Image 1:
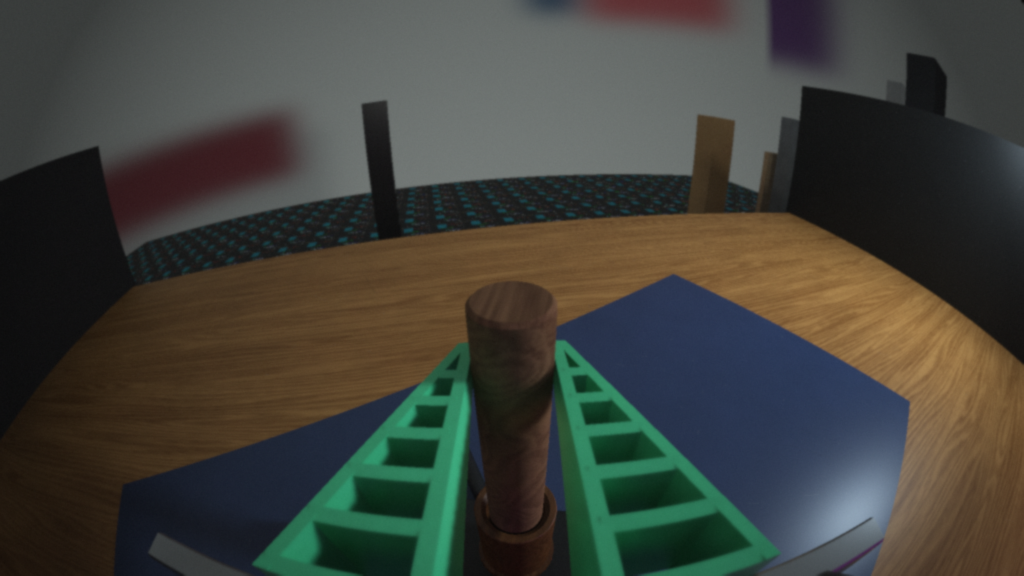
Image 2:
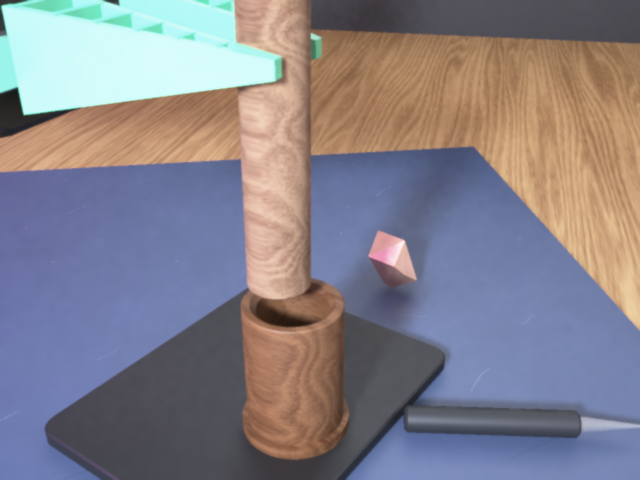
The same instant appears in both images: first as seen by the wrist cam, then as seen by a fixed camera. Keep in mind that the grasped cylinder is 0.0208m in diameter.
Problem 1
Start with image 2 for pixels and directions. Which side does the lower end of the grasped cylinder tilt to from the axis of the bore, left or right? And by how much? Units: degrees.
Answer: left, 1°
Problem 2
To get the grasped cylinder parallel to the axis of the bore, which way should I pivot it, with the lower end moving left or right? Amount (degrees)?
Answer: right, 1°
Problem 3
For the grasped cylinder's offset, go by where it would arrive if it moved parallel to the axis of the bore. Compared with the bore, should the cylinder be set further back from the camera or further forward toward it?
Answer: Further forward
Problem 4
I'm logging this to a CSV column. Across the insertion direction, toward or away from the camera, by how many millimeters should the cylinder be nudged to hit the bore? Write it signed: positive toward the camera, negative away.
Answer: 2.2
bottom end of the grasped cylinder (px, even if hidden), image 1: [515, 510]
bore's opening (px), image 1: [515, 507]
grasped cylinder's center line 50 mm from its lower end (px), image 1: [514, 433]
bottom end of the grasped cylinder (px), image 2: [279, 284]
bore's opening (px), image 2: [292, 302]
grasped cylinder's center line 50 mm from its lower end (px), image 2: [275, 140]
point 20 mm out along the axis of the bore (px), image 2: [291, 249]
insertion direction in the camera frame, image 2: [0.01, 0.88, 0.47]
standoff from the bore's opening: 5.7 mm
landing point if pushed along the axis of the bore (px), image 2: [279, 299]
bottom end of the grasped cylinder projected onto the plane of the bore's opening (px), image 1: [515, 517]
